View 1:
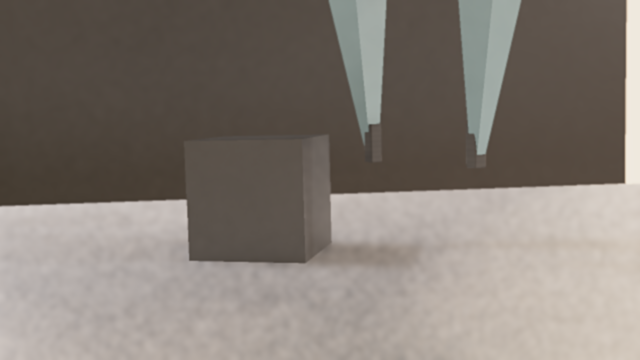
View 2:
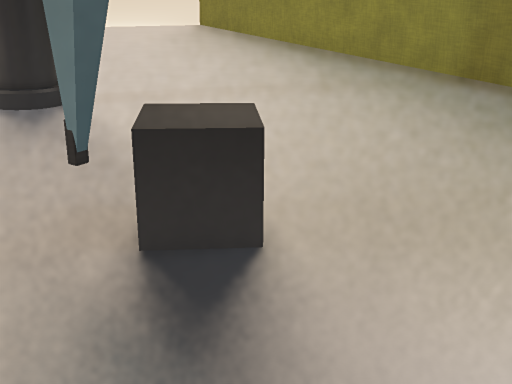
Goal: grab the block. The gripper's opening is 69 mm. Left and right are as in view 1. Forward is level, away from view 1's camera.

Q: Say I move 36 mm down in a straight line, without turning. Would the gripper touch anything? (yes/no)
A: no
